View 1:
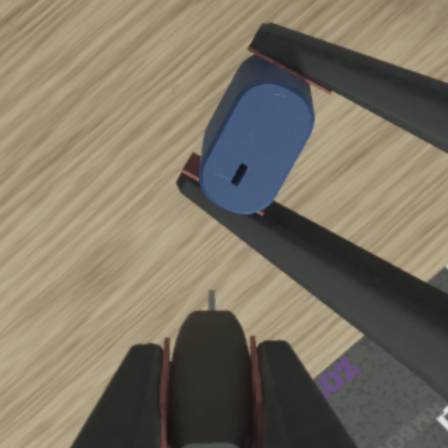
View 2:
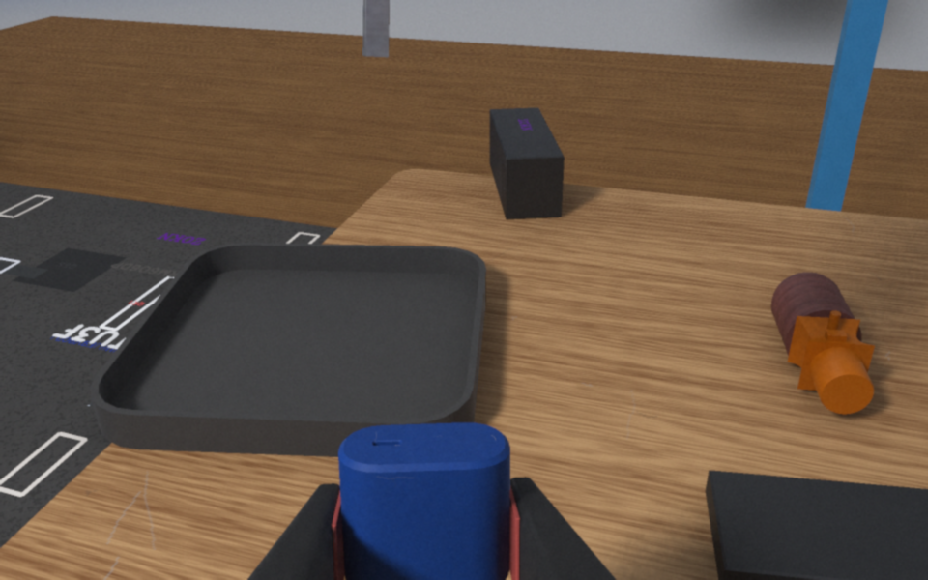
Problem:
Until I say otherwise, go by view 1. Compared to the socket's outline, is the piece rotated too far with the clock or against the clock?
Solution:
against
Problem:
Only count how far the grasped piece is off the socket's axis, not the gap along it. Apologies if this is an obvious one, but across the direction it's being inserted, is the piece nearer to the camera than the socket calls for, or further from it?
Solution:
nearer
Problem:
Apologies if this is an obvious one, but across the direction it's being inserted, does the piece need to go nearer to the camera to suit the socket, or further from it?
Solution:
further
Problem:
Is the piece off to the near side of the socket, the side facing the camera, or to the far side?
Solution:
near
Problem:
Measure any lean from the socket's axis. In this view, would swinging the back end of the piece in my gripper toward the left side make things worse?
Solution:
No
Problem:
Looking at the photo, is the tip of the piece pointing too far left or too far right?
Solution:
It's pointing too far left.
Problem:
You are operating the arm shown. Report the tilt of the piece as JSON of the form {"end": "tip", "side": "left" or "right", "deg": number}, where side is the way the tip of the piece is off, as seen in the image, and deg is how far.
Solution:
{"end": "tip", "side": "left", "deg": 2}
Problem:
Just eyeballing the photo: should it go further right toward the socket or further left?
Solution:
It should go further right.
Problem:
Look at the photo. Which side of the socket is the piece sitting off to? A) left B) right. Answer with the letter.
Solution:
A
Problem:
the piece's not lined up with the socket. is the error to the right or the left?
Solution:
to the left
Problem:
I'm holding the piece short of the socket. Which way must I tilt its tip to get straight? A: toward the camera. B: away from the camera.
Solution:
A
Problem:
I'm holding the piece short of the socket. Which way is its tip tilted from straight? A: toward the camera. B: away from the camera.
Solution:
B
